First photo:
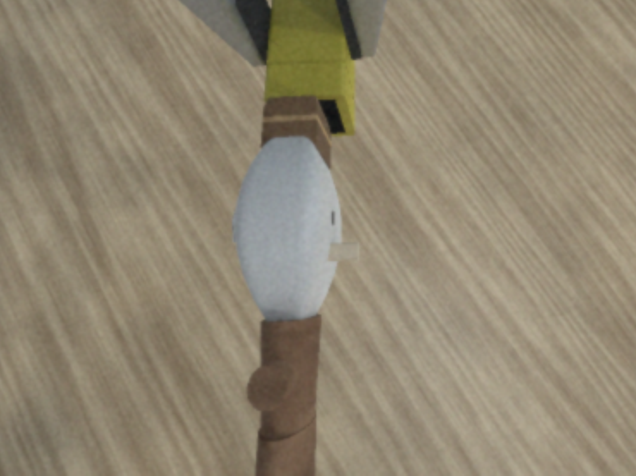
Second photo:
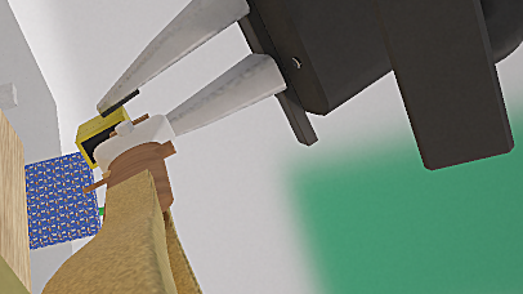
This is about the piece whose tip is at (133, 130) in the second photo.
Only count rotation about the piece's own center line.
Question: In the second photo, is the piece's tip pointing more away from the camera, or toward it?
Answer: away
